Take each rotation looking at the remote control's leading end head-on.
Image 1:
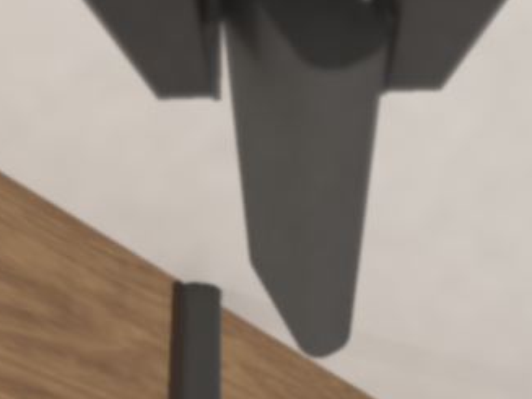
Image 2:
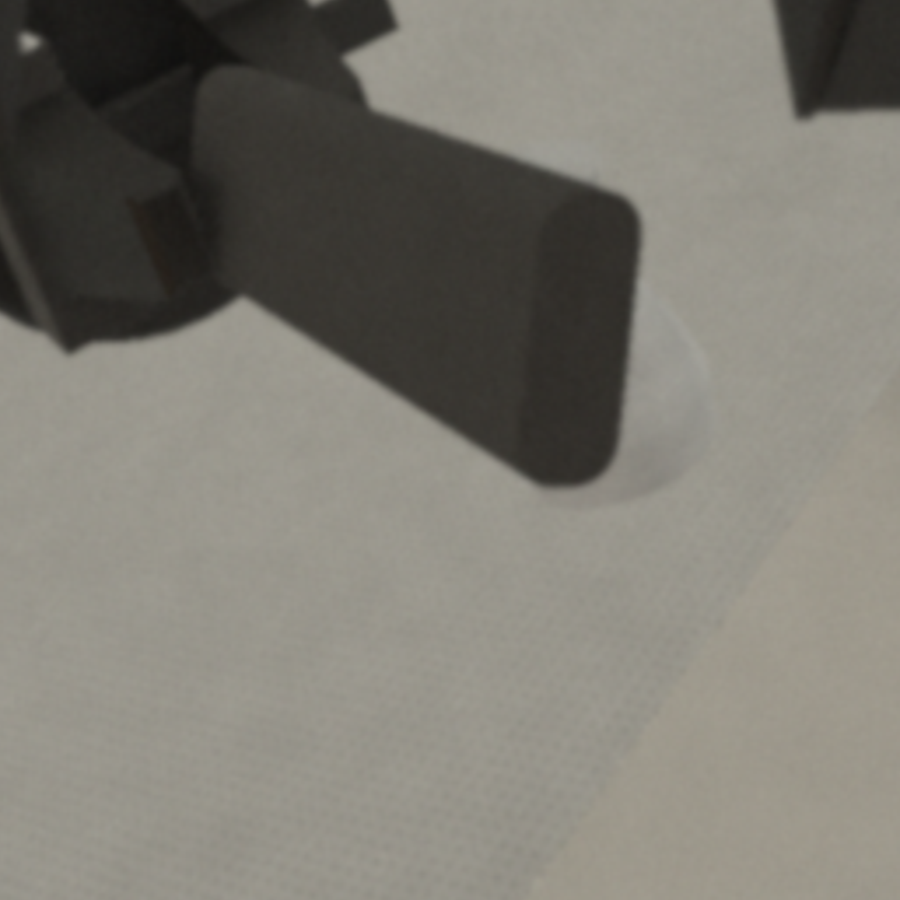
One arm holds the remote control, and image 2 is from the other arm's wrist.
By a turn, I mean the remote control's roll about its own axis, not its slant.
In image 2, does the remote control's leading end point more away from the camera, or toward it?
toward
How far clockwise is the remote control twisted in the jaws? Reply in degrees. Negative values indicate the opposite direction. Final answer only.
27
